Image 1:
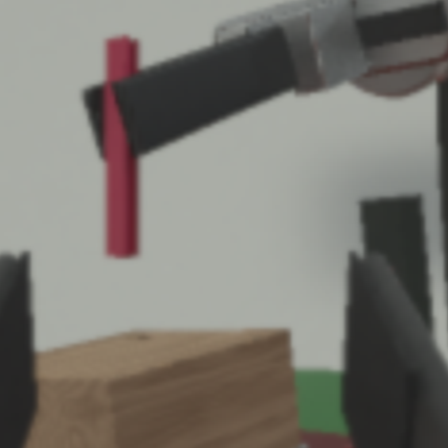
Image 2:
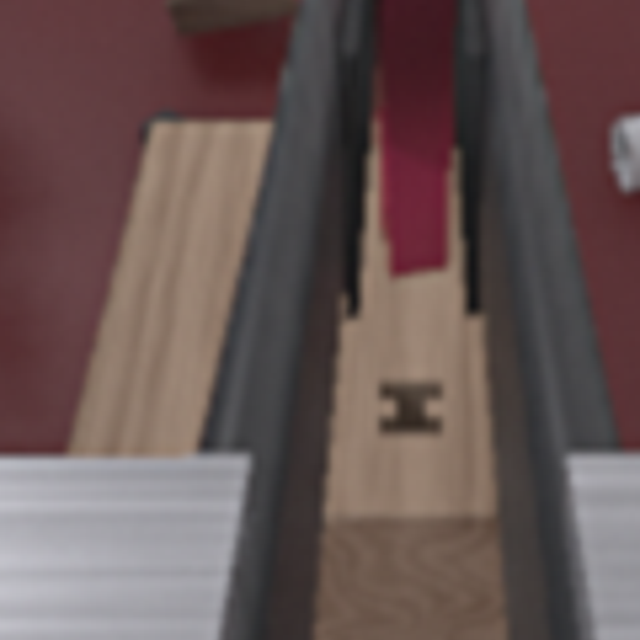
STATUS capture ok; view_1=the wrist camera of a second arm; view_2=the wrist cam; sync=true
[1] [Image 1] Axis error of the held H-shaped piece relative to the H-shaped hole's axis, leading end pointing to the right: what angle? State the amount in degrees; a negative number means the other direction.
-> -6
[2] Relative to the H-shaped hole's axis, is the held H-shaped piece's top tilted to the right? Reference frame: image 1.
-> Yes
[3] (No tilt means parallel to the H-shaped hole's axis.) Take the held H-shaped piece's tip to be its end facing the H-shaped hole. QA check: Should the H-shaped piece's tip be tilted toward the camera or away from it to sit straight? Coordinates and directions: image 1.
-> The tip should be tilted 6° away from the camera.
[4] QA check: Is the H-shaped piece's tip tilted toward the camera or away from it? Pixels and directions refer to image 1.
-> The tip is tilted 6° toward the camera.
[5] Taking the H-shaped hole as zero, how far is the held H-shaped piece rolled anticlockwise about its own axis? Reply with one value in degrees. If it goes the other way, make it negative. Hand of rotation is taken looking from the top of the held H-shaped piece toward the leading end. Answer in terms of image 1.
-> 10
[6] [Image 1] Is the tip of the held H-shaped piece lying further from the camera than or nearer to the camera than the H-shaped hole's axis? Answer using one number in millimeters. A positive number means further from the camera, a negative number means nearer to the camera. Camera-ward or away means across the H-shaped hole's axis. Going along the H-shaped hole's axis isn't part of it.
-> -3
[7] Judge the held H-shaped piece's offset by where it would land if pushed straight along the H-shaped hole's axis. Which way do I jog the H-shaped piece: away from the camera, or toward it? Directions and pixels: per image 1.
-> away
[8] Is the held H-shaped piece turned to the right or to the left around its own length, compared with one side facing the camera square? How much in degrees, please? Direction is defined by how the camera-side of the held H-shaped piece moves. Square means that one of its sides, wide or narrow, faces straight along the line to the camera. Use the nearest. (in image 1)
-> Can't tell exactly from this view: probably between 56 degrees left and 15 degrees right. I'd look again from closer, or from another side.
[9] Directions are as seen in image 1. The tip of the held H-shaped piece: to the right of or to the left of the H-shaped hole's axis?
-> Left
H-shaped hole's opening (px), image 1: (143, 337)
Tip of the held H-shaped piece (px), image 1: (122, 257)
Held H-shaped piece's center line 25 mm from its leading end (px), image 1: (122, 171)
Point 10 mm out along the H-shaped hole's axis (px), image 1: (139, 303)
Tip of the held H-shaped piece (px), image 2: (414, 249)
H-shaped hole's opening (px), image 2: (410, 407)
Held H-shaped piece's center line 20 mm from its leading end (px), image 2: (413, 145)
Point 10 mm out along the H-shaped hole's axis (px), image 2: (410, 356)
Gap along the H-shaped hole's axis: 24 mm
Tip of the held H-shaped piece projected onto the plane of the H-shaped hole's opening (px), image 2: (414, 379)
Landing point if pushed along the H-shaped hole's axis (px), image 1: (131, 339)
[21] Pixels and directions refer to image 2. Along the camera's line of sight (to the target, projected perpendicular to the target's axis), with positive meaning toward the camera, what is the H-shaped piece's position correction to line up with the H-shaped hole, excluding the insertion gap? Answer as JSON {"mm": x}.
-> {"mm": 4}
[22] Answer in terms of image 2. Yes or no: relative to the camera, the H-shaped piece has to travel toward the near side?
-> Yes
